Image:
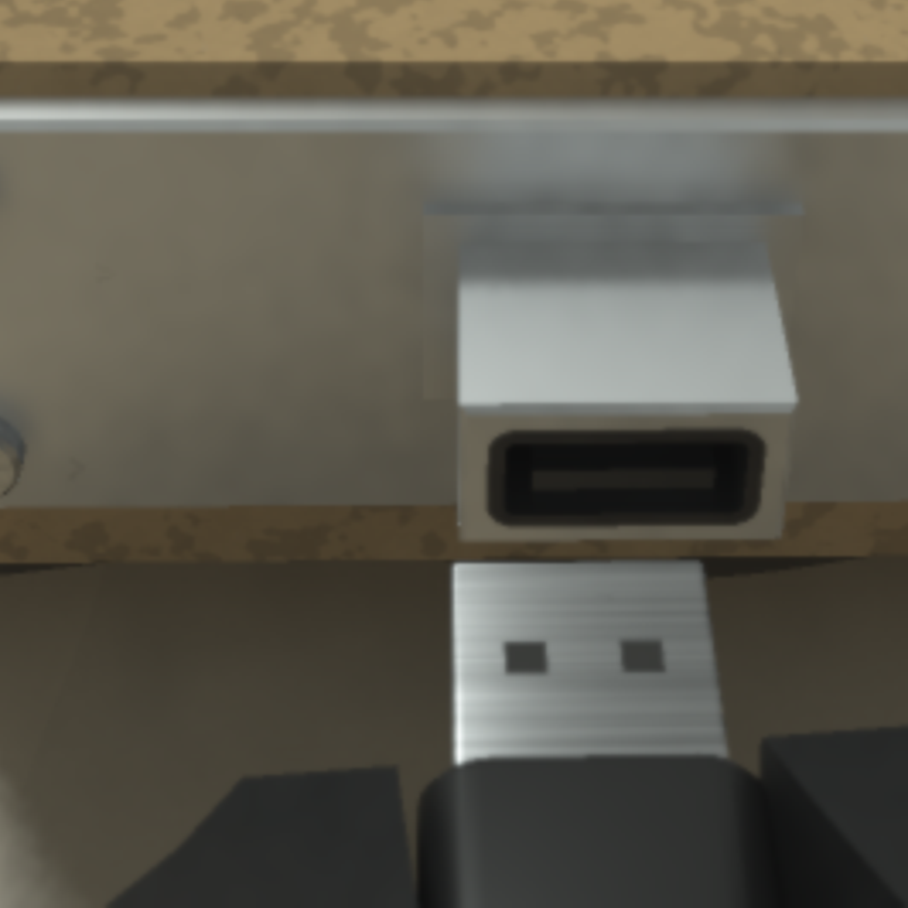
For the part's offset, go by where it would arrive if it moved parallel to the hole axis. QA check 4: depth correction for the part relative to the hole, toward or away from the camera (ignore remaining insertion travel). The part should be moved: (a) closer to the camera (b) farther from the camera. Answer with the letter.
b
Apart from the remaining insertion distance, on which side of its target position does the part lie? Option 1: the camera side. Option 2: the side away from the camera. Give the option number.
1
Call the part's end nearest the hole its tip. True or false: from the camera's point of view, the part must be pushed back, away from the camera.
True
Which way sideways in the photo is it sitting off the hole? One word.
left
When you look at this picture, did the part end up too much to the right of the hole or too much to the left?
left
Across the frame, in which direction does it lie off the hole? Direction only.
left
